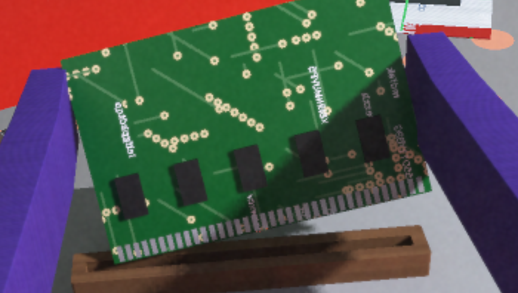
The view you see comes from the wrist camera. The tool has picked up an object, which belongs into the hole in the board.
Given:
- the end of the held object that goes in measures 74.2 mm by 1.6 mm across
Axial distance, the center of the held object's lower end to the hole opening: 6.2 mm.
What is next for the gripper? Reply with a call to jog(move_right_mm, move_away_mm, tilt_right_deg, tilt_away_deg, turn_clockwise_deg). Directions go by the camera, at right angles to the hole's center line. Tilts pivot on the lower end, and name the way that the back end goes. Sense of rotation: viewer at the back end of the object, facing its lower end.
jog(-5.5, -1.7, 11, -26, 0)

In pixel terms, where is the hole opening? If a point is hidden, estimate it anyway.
[247, 253]

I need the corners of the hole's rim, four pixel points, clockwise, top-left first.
[86, 262], [410, 235], [414, 245], [85, 272]

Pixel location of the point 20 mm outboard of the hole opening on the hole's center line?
[244, 186]

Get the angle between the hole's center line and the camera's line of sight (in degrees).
46.6

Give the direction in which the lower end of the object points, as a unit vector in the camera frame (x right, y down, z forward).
[0.25, 0.96, 0.11]

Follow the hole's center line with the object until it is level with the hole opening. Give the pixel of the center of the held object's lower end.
[271, 247]

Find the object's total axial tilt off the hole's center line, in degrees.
28.4
